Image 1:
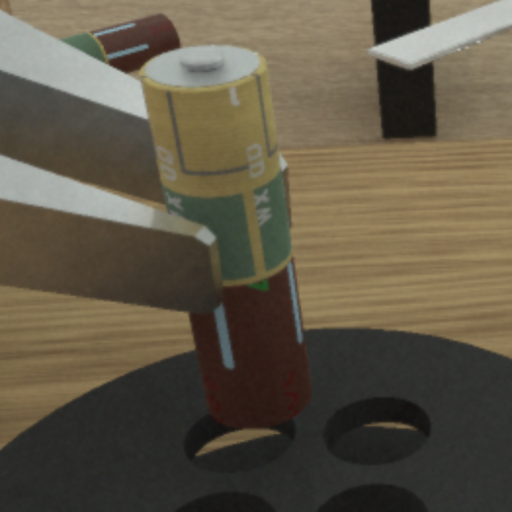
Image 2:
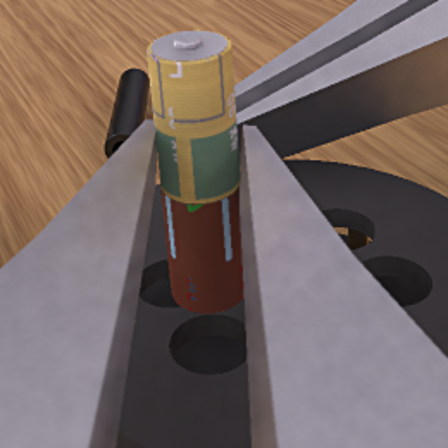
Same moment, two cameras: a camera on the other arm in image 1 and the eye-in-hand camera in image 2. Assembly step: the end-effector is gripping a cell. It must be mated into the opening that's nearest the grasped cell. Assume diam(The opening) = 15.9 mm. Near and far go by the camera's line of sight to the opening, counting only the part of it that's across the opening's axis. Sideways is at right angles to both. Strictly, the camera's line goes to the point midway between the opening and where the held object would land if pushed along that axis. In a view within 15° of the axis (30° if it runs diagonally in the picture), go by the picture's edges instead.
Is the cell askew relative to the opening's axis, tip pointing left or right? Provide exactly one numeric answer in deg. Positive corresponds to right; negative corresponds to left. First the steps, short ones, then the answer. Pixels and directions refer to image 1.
Tip at (260, 398)
50 mm back along its center line: (203, 65)
If it were straight, that would be at (203, 65)
The difference has a component of 0.0 px left
At about 8.94 px/mm, that's 0.0 / 8.94 = 0.0 mm
Its upper end leans asin(0.0 / 50) = 0° that way
=> 0

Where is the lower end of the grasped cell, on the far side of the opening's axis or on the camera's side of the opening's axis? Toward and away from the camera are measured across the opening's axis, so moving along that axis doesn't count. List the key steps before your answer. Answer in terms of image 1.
Image 1: tip at (260, 398), opening at (240, 436)
Image 2: tip at (209, 289), opening at (211, 343)
Let g be the gap along the axis, d the offset away from image 1's camera, and s the offset to the right in image 1
s ≈ 3.6 mm
In image 1 it looks 4.7 mm out along the axis: 0.78 g + 0.62 d - 0.01 s = 4.7
In image 2 it looks 9.4 mm out along the axis: 0.75 g - 0.37 d + 0.55 s = 9.4
Solving: g = 8.4 mm, d = -3.0 mm
=> camera's side

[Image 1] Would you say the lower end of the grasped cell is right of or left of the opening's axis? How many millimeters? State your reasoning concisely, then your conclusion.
Tip at (260, 398), opening at (240, 436)
Gap along the axis ≈ 8.4 mm
Pushed straight in, it lands at (268, 444)
Its miss has a component of 26.2 px right
Scale that way ≈ 7.21 px/mm
Offset = 26.2 / 7.21 = 3.6 mm
=> 3.6 mm right
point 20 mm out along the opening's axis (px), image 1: (219, 324)
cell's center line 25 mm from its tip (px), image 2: (199, 174)
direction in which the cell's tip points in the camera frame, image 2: [0.08, 0.93, 0.35]
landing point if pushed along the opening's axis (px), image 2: (212, 325)

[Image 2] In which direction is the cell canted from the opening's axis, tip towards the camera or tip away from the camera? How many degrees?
0°
